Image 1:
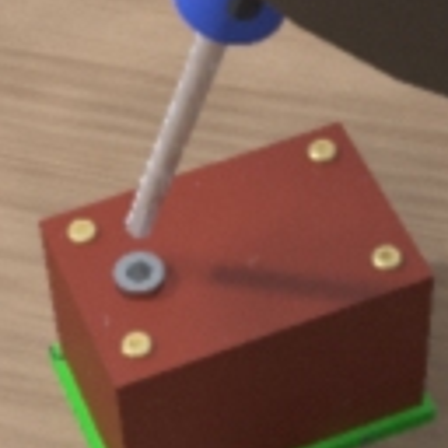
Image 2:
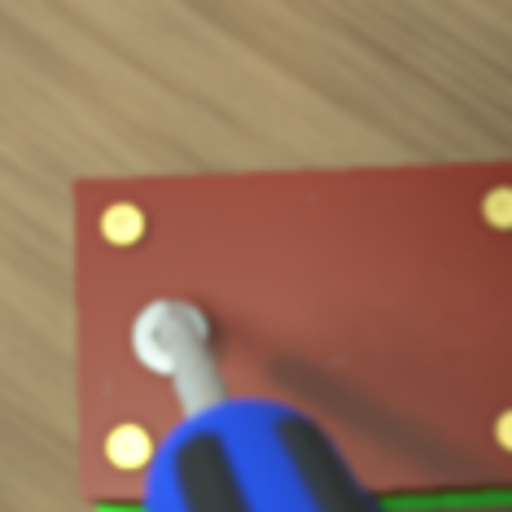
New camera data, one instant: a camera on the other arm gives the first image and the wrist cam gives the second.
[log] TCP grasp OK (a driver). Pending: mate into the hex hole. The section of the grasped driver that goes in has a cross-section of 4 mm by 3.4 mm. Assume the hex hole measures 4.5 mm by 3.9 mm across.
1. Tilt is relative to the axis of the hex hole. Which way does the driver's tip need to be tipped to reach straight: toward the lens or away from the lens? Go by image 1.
Toward the lens, by 15.5°.

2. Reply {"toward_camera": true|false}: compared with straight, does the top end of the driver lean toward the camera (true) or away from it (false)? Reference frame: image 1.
{"toward_camera": true}

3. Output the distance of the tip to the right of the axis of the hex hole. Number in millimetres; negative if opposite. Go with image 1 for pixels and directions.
0.7

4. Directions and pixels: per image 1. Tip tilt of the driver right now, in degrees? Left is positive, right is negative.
+12.1°

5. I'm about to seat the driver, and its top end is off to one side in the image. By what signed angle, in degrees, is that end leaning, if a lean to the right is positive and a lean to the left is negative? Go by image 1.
12.1°

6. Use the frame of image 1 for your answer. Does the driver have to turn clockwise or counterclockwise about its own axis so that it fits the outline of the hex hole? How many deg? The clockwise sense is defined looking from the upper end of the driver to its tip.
Hard to tell from this view: somewhere between 8.0° clockwise and 20.0° counterclockwise. I'd look again from closer, or from another side.

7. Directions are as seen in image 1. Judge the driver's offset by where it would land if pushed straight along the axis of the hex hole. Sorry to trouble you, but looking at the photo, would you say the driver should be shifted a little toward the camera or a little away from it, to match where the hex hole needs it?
toward
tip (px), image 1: (138, 227)
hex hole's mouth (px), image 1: (138, 271)
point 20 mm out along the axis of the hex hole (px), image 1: (129, 186)
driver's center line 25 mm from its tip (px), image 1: (168, 151)
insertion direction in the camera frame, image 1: [0.03, 0.61, 0.79]
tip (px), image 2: (173, 318)
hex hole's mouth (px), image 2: (170, 336)
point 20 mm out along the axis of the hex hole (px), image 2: (157, 313)
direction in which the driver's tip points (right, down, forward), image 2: [-0.11, -0.04, 0.99]
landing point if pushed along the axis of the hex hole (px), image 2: (179, 329)
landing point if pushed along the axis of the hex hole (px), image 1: (142, 266)

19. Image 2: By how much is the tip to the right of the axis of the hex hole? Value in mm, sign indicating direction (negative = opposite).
0.9

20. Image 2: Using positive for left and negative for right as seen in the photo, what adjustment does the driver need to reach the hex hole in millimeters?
+0.9 mm
